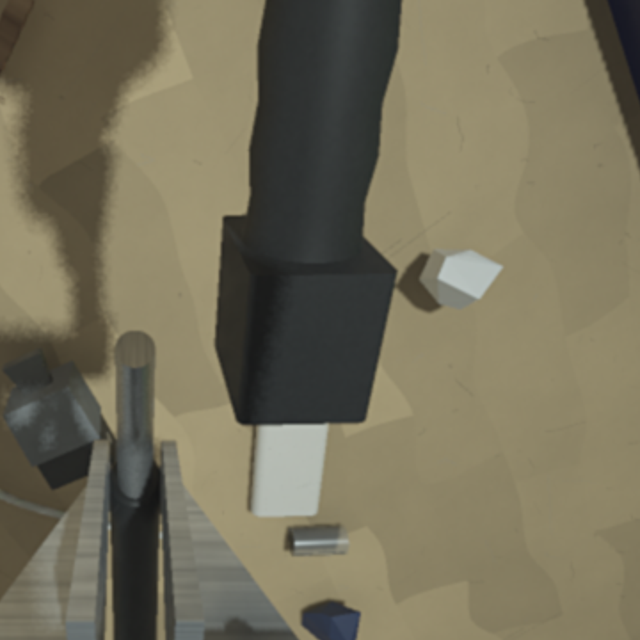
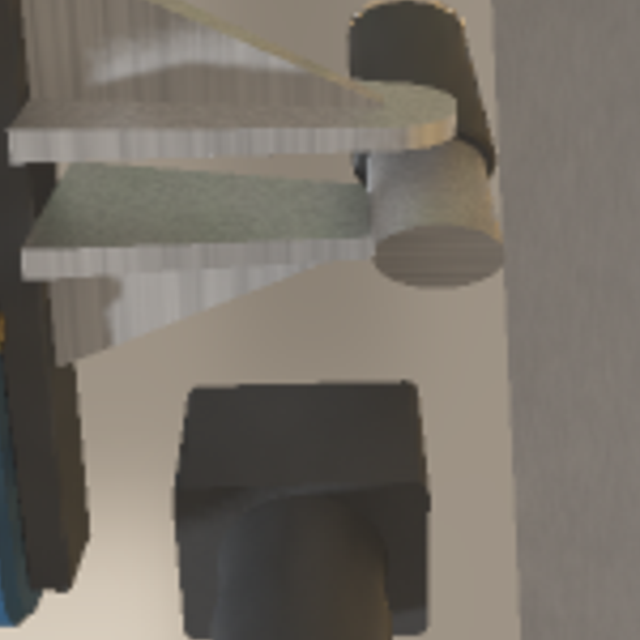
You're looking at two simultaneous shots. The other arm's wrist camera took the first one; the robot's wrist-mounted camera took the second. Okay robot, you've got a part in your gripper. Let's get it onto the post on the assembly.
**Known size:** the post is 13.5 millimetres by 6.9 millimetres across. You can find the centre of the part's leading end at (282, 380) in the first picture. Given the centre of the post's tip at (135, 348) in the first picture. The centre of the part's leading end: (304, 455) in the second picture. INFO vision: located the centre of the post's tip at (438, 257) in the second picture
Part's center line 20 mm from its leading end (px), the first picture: (299, 251)
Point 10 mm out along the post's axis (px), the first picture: (135, 292)
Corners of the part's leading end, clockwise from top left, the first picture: (212, 343), (319, 341), (368, 424), (237, 427)
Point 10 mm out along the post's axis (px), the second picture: (444, 297)
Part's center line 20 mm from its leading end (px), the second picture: (303, 556)
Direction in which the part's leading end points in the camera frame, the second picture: [0.02, -0.56, 0.83]
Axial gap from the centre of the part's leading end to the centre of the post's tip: 1.7 mm
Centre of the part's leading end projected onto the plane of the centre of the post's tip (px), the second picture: (305, 448)
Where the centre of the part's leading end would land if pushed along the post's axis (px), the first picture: (281, 389)

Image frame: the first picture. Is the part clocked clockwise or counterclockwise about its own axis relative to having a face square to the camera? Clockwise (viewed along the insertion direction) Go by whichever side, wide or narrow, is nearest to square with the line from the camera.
Counterclockwise

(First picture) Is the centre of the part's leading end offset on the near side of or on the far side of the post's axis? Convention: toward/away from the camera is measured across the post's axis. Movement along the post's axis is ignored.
Near side

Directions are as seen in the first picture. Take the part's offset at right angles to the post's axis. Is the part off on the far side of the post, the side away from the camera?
No

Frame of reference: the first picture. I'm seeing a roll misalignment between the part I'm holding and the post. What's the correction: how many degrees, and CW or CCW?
2° CW

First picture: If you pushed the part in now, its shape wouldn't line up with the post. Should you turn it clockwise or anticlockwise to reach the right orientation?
Turn it clockwise.

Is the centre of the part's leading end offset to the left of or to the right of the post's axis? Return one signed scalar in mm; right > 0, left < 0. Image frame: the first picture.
+23.6

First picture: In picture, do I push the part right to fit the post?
No
